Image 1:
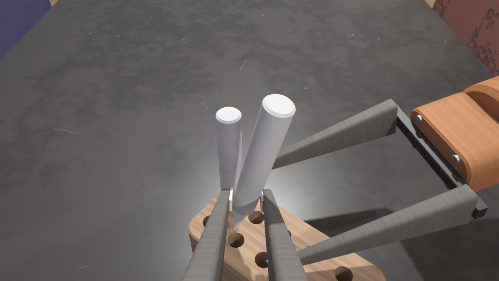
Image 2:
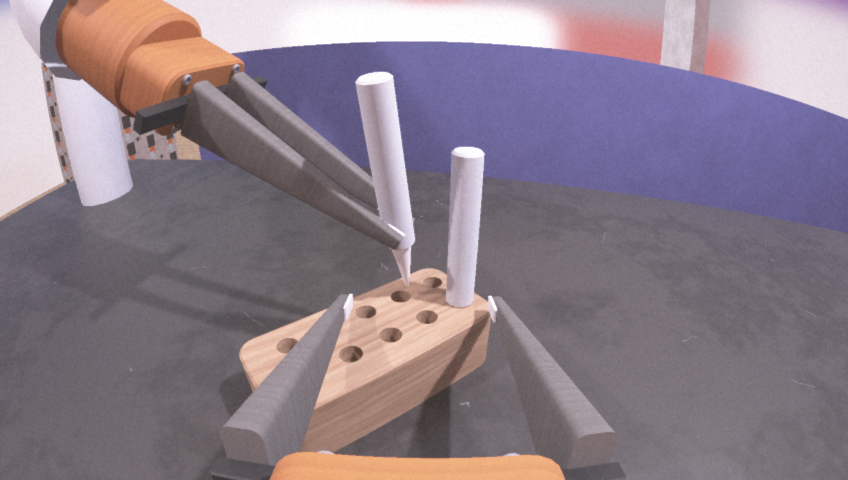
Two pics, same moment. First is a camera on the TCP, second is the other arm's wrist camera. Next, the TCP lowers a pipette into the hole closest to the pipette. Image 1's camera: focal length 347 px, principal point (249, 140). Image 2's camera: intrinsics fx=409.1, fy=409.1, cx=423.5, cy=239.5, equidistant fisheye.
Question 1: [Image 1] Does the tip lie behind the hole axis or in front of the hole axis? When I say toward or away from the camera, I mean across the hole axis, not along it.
behind
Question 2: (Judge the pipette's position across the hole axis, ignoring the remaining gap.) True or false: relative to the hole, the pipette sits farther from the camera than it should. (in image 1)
True
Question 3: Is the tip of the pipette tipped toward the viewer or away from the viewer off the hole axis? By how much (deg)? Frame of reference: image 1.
4 deg away
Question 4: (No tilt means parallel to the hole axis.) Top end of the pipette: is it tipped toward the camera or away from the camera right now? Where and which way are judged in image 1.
toward
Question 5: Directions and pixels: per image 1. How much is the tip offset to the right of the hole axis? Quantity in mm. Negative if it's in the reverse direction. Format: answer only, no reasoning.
-0.6
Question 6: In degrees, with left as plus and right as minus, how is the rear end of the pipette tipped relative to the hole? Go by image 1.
-11°
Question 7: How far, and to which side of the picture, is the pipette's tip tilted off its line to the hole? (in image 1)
11° to the left
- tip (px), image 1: (234, 228)
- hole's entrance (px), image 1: (236, 240)
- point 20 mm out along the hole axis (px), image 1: (235, 220)
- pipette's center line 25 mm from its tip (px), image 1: (243, 206)
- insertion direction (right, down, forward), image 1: [-0.02, 0.72, 0.69]
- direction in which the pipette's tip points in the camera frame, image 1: [-0.20, 0.66, 0.72]
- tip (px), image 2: (407, 284)
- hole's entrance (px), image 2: (400, 296)
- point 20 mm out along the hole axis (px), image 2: (399, 260)
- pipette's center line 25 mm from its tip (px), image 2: (400, 243)
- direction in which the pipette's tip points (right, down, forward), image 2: [0.10, 0.78, 0.61]
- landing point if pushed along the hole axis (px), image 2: (407, 296)
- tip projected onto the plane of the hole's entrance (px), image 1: (234, 235)
